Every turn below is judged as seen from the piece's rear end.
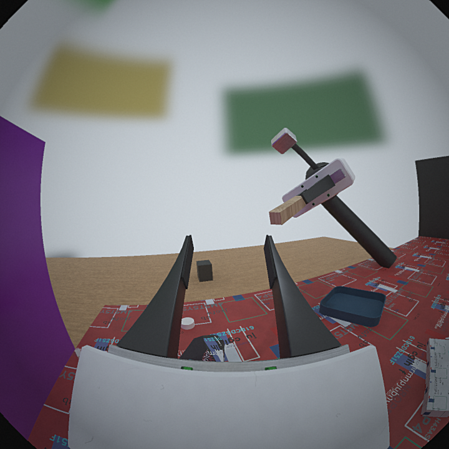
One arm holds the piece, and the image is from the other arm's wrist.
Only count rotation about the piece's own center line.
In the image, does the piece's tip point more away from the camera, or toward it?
toward
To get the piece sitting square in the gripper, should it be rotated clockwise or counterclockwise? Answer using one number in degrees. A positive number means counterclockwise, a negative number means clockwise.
-28
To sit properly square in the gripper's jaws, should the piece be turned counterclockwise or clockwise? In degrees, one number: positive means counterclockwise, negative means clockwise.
-28
